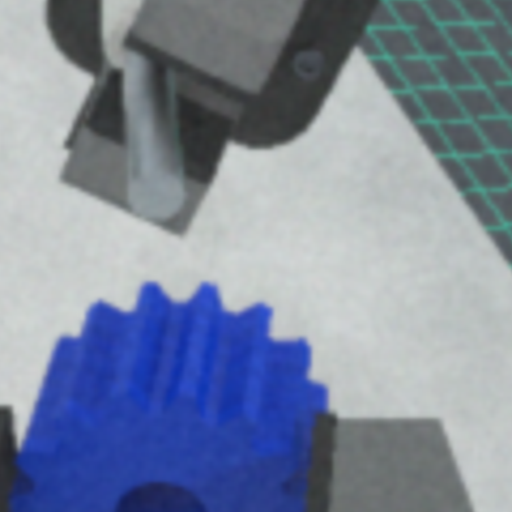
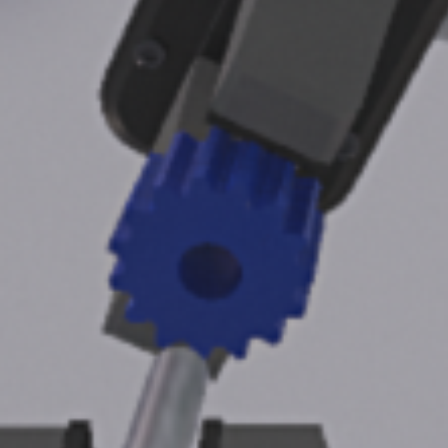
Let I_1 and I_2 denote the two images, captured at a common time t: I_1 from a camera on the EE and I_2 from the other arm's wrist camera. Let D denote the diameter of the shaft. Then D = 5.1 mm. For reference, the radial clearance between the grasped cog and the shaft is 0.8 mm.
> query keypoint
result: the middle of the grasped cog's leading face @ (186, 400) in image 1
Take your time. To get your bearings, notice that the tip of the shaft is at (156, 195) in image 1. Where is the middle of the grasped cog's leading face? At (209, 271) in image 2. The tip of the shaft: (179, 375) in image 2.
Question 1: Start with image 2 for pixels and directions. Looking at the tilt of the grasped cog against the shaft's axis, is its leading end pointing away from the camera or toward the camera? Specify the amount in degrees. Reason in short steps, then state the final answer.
Leading end at (209, 271)
10 mm back along its center line: (223, 228)
If it were straight, that would be at (218, 242)
The difference has a component of 14.6 px toward the camera
At about 8.78 px/mm, that's 14.6 / 8.78 = 1.7 mm
Its back end leans asin(1.7 / 10) = 10° that way, so its leading end points away from the camera
So: 10° away

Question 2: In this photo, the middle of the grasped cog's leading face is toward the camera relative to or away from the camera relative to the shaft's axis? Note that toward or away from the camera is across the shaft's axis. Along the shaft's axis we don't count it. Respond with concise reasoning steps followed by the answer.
Image 2: leading end at (209, 271), shaft at (179, 375)
Image 1: leading end at (186, 400), shaft at (156, 195)
Let g be the gap along the axis, d the offset away from image 2's camera, and s the offset to the right in image 2
s ≈ 0.1 mm
In image 2 it looks 11.0 mm out along the axis: 0.4 g - 0.92 d = 11.0
In image 1 it looks 15.6 mm out along the axis: 0.5 g + 0.14 d + 0.85 s = 15.6
Solving: g = 30.6 mm, d = 1.4 mm
So: away
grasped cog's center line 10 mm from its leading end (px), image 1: (169, 484)
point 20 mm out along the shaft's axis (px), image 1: (164, 319)
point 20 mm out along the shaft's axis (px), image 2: (202, 295)
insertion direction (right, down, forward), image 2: [0.00, 0.28, -0.96]
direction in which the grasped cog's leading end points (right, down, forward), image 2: [-0.06, 0.43, -0.90]
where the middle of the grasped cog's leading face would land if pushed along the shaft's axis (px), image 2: (175, 388)
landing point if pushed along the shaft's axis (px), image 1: (170, 197)
